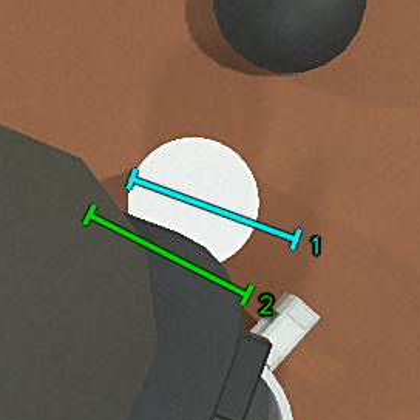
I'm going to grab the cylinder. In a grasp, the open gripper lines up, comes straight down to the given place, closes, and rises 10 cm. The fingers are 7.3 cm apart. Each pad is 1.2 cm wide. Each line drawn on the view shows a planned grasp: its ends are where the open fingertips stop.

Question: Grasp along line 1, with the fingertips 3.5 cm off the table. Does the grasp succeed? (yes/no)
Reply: yes
